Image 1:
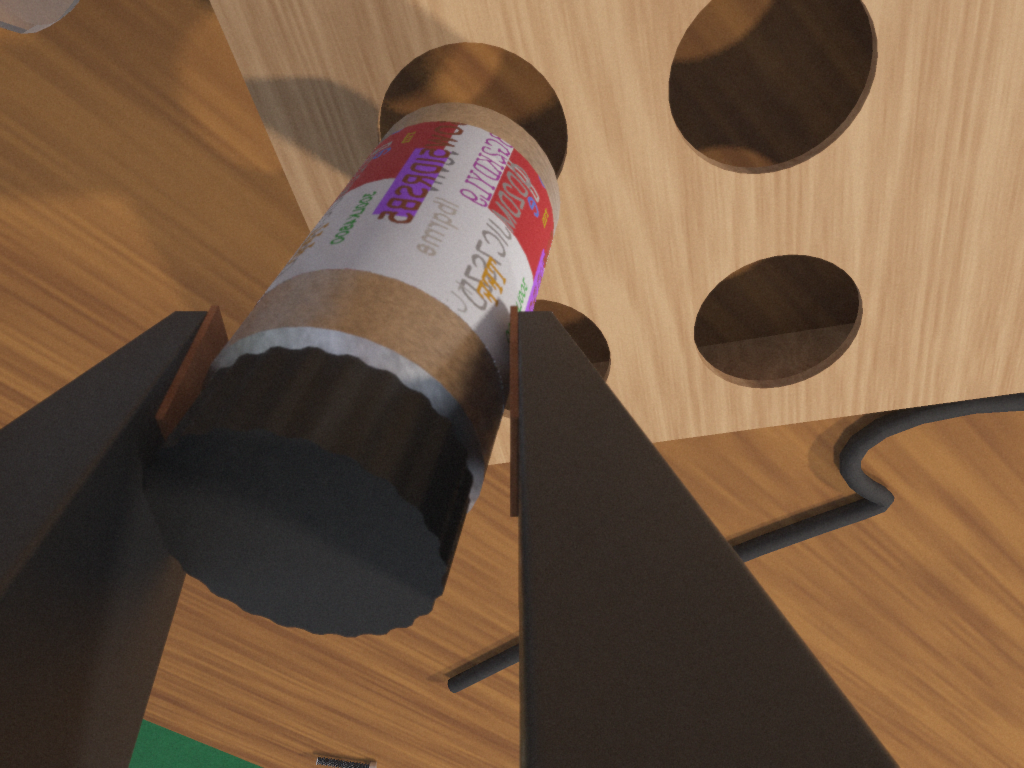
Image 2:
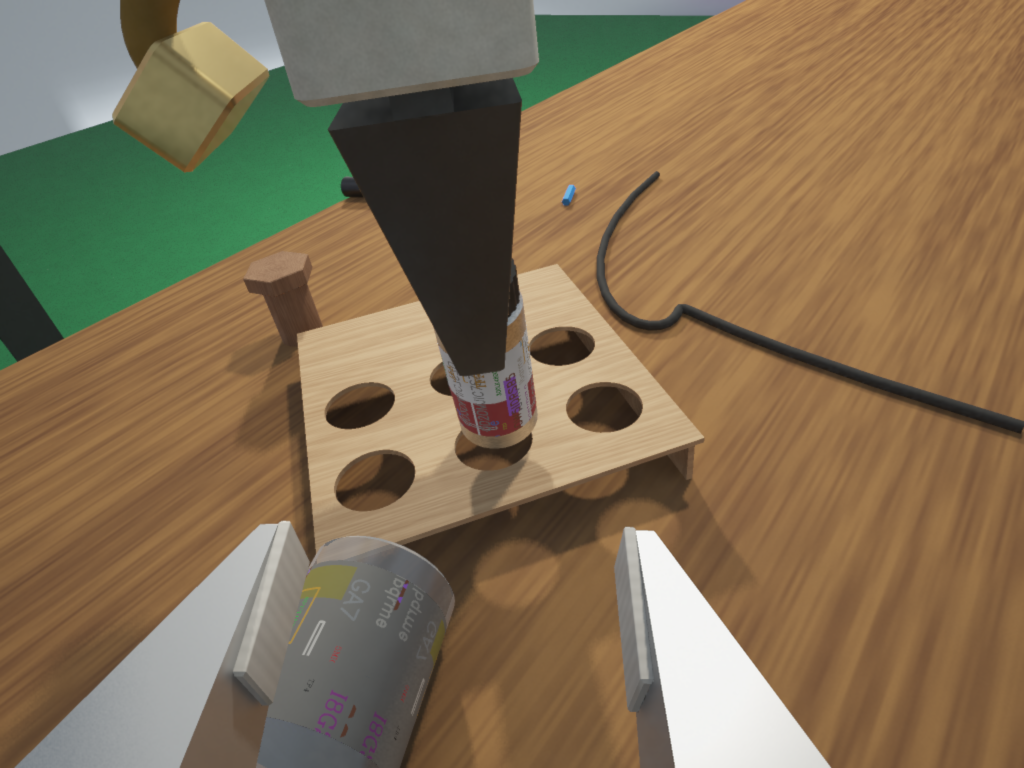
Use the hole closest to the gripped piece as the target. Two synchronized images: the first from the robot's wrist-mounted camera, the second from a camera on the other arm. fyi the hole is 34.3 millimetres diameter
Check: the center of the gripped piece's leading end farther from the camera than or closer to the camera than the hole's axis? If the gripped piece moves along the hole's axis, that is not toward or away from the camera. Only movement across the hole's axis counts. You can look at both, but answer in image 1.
farther
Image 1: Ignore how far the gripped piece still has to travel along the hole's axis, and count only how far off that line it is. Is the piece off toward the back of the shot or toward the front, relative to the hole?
Toward the back
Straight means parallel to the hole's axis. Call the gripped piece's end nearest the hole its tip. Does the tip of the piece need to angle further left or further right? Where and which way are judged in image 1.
Further left
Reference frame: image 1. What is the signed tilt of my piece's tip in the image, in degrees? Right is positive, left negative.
8°
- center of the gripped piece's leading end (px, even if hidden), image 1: [466, 193]
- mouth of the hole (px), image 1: [472, 141]
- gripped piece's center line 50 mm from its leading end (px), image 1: [377, 373]
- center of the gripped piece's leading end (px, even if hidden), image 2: [499, 419]
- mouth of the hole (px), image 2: [493, 441]
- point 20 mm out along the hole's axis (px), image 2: [486, 406]
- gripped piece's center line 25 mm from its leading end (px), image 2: [491, 379]
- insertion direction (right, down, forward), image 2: [0.12, 0.78, 0.61]
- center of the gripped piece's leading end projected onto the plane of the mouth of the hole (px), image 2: [503, 440]
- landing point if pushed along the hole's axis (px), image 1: [471, 163]
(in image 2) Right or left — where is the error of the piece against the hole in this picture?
Right
